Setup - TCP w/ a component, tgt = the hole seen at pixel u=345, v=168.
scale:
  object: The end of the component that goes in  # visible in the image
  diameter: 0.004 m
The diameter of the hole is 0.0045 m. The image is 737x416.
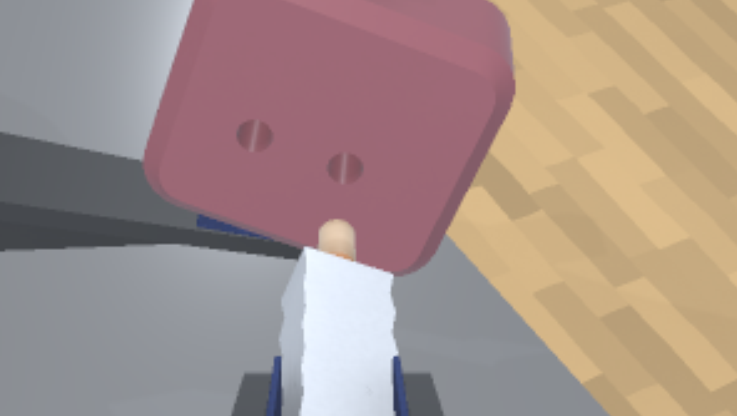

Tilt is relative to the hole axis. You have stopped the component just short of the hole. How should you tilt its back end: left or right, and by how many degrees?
Left, 3°
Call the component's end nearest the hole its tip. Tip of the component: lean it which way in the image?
Right
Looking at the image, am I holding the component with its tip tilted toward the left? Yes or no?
Yes
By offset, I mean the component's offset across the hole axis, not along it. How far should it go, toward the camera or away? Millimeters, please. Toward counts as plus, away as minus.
-6.2 mm
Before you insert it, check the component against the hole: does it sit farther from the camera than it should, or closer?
Closer
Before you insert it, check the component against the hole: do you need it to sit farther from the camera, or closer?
Farther
